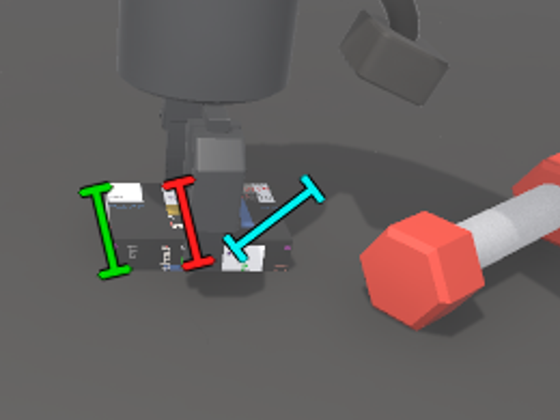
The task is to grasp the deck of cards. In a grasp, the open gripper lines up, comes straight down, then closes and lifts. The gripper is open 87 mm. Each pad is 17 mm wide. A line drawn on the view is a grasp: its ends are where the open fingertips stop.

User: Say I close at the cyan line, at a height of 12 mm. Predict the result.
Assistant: A finger hits the deck of cards on the way in.
